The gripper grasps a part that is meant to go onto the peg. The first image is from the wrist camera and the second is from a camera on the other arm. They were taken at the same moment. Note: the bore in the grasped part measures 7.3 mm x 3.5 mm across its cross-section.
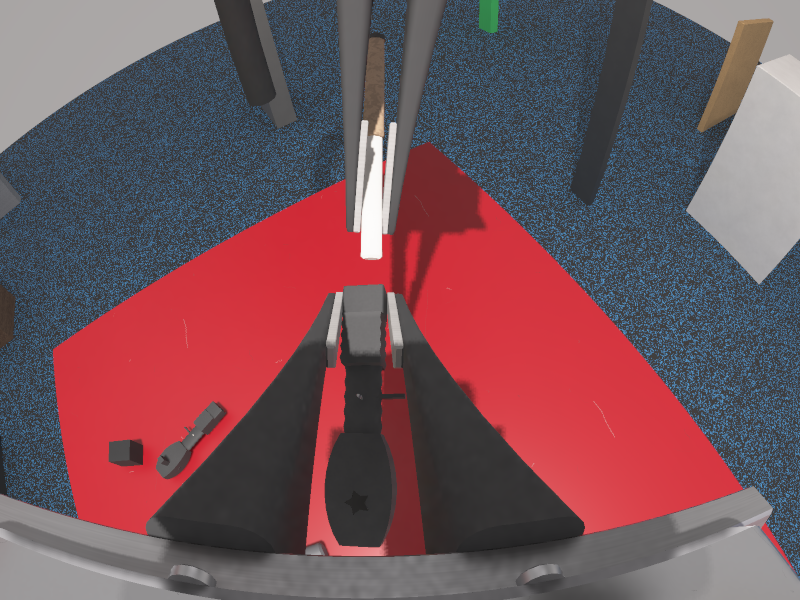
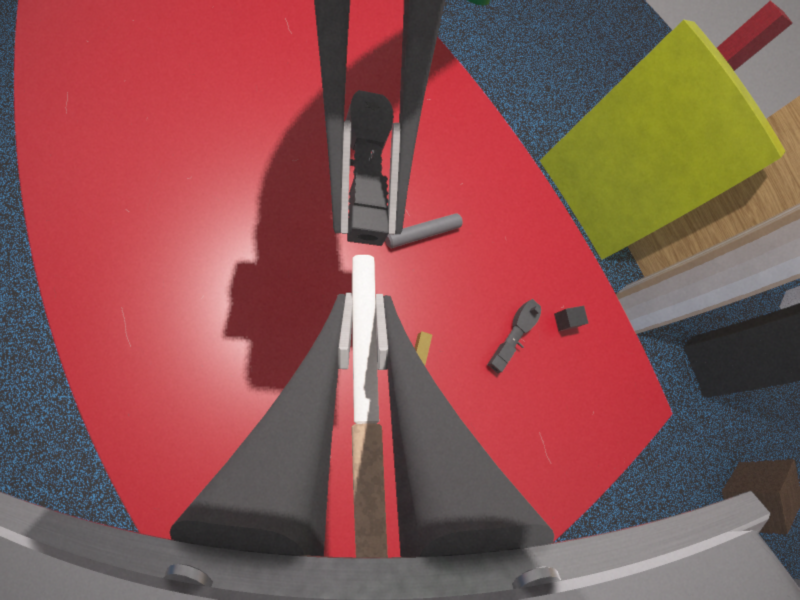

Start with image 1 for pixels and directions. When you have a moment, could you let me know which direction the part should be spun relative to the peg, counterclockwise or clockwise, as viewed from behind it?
Clockwise
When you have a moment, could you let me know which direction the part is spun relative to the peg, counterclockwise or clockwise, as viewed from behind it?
Counterclockwise
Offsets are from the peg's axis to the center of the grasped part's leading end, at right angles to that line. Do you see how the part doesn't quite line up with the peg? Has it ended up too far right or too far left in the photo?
It's ended up too far left.
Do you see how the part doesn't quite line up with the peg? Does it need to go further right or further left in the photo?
It needs to go further right.
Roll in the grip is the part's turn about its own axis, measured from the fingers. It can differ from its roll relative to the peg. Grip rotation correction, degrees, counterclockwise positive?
-11°
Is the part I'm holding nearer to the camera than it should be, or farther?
It's farther than it should be.
